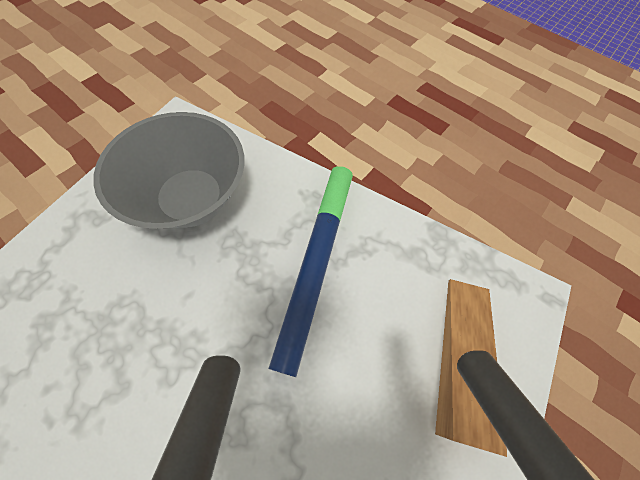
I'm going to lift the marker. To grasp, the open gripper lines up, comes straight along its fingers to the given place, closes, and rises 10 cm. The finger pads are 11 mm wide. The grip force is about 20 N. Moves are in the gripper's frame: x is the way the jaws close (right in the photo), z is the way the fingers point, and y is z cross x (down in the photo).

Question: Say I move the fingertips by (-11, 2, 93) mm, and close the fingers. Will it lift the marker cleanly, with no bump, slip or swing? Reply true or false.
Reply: false
